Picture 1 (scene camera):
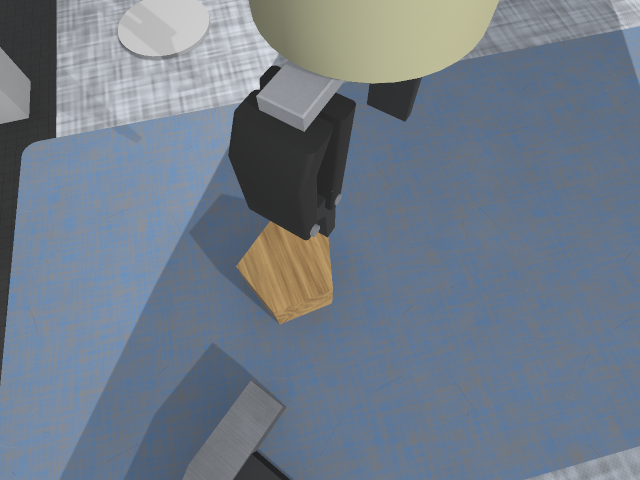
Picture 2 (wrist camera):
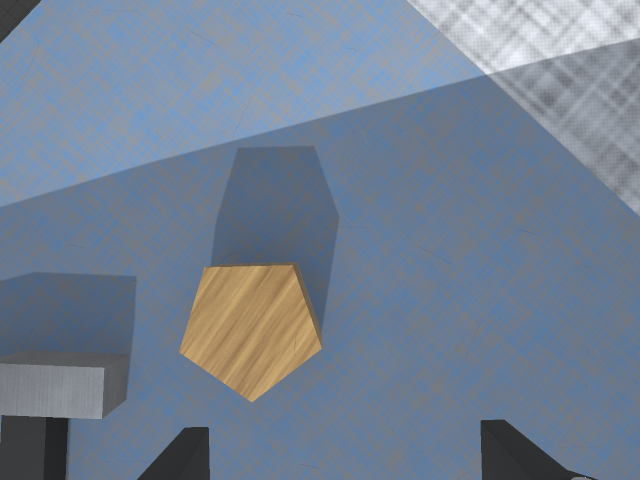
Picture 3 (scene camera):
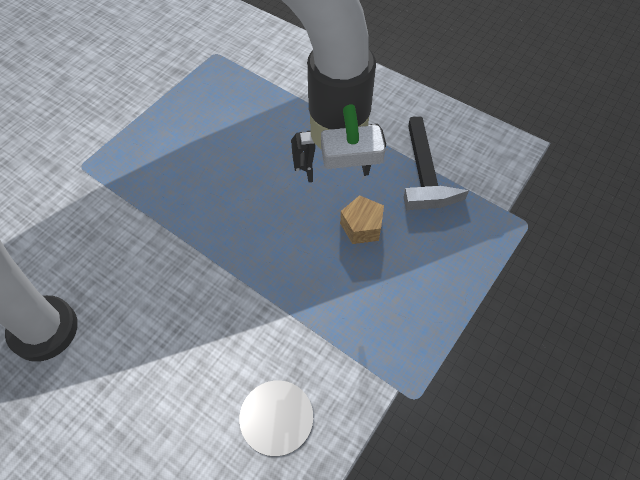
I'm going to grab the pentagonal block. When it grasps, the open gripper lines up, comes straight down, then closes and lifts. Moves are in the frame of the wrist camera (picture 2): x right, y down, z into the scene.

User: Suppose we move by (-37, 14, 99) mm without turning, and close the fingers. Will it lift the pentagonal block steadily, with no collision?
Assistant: No.
